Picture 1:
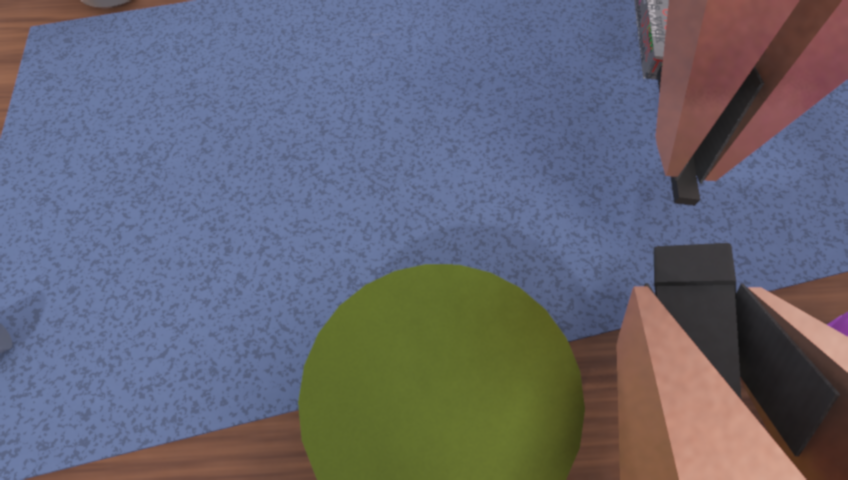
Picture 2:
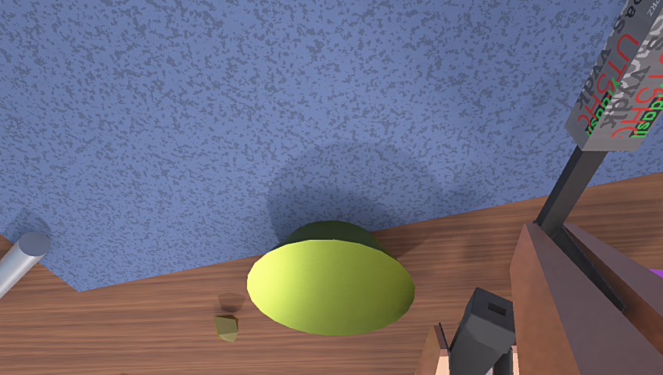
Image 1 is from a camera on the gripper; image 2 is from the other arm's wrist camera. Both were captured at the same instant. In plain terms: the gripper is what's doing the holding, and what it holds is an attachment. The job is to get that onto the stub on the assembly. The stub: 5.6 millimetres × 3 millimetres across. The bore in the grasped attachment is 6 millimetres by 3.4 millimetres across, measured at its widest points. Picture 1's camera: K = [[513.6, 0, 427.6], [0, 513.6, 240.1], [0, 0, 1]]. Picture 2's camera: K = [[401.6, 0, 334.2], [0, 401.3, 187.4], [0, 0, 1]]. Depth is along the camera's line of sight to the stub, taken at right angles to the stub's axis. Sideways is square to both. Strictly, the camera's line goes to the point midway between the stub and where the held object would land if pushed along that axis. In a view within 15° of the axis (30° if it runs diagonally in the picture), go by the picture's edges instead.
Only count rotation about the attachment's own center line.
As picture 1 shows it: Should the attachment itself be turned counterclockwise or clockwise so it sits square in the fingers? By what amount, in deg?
Clockwise, 24°
